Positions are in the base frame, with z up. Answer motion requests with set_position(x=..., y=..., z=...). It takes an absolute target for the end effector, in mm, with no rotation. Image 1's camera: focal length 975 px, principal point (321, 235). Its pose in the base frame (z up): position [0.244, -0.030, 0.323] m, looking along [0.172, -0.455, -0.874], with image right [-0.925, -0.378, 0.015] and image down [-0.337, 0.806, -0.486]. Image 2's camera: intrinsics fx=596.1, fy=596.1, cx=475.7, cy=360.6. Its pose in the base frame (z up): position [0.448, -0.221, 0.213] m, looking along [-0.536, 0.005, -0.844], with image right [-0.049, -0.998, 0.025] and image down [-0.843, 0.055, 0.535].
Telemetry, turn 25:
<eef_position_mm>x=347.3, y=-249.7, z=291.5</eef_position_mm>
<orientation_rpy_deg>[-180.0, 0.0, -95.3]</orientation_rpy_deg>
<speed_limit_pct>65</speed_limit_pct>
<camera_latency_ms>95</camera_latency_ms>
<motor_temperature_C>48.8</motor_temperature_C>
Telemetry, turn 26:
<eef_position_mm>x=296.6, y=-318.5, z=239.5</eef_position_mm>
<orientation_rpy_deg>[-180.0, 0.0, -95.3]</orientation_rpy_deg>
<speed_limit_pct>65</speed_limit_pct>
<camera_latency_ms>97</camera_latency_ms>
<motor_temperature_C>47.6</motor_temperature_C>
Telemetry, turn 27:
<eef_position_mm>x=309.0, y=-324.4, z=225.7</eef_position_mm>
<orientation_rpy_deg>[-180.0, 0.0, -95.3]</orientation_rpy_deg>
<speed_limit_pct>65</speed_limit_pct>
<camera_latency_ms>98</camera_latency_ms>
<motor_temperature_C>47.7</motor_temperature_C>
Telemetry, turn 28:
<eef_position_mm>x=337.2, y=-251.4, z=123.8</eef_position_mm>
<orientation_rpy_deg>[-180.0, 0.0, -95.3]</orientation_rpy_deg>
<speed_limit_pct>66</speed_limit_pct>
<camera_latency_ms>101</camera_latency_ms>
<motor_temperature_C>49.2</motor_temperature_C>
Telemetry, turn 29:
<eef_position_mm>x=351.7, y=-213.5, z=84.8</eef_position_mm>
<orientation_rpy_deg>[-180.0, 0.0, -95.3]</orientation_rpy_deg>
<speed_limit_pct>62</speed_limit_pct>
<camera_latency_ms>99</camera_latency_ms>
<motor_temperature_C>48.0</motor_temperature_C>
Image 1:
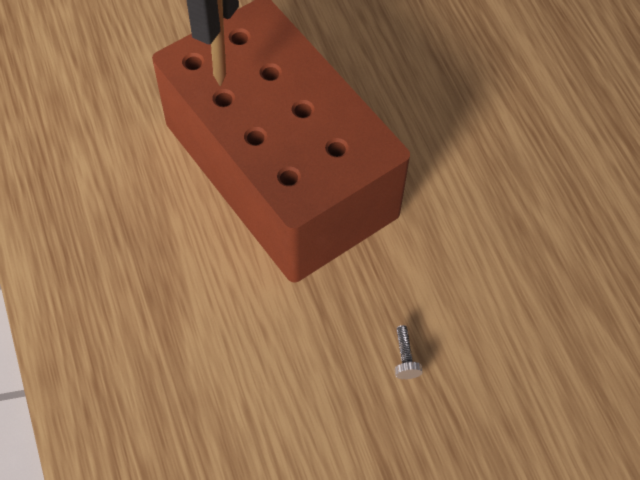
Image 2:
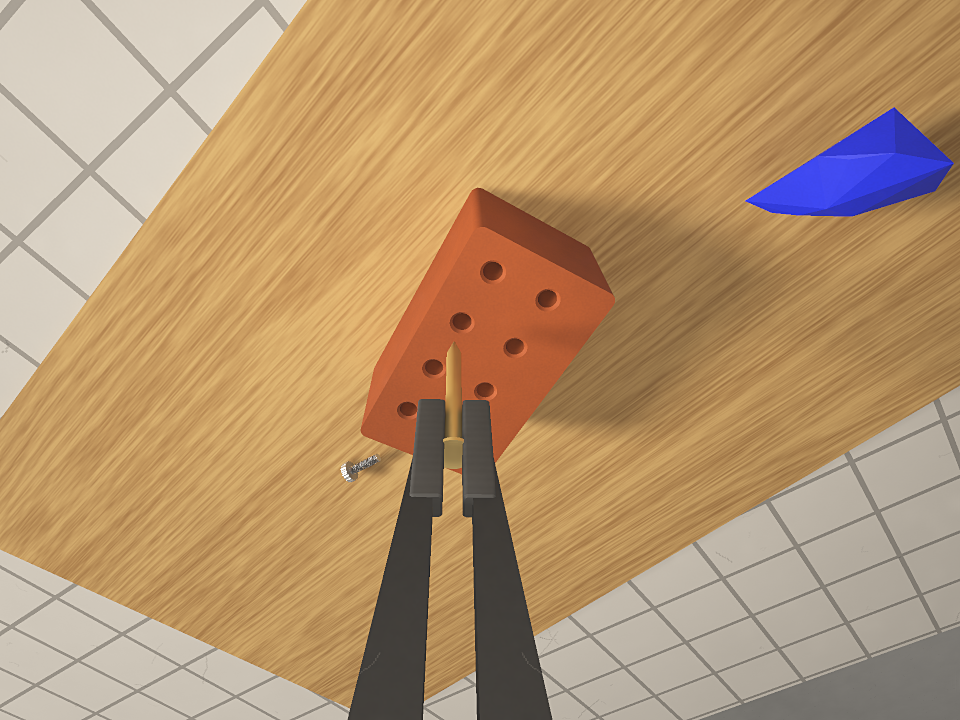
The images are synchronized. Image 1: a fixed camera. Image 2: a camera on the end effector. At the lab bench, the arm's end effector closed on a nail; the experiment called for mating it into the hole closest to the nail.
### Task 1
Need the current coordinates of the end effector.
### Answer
x=351.7, y=-213.5, z=84.8
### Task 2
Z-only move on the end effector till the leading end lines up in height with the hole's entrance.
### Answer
set_position(x=351.7, y=-213.5, z=73.9)
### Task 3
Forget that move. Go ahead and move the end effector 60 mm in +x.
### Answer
set_position(x=411.7, y=-213.5, z=84.8)
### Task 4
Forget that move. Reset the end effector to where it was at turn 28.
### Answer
set_position(x=337.2, y=-251.4, z=123.8)
